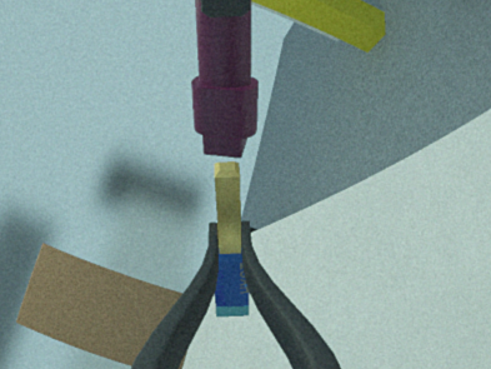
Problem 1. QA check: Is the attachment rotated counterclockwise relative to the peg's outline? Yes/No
No
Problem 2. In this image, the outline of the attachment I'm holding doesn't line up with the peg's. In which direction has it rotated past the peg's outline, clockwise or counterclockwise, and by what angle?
Clockwise, 13°.
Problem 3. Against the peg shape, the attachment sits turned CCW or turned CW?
CW
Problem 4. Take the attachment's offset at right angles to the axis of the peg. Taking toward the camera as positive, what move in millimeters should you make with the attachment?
-2 mm
